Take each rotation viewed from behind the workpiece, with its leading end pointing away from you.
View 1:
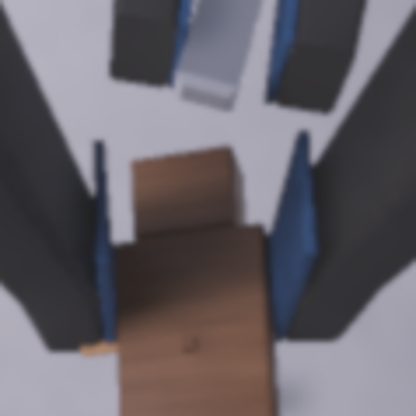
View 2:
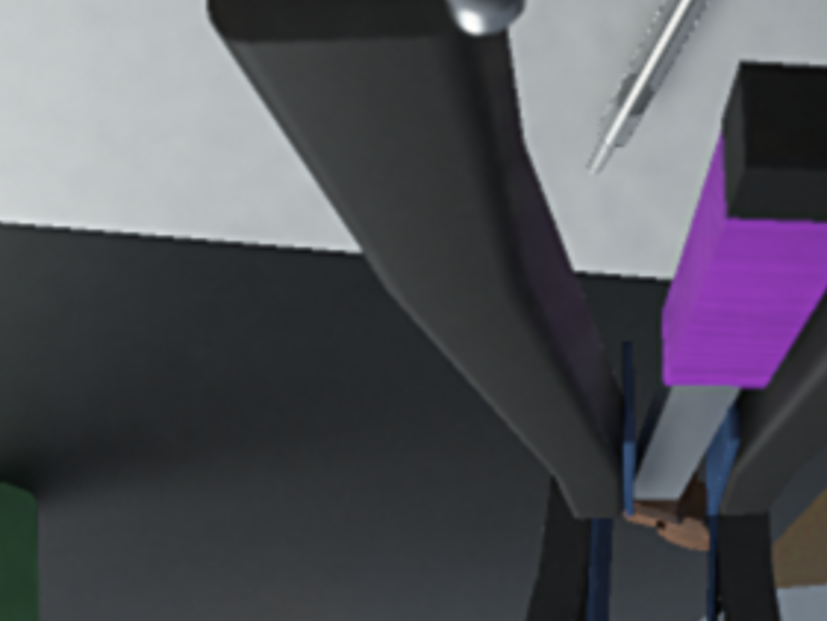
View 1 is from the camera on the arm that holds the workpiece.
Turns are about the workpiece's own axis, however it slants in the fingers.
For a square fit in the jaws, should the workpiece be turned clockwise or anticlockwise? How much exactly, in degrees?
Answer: Clockwise, 14°
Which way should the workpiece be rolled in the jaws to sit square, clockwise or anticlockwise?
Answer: Clockwise
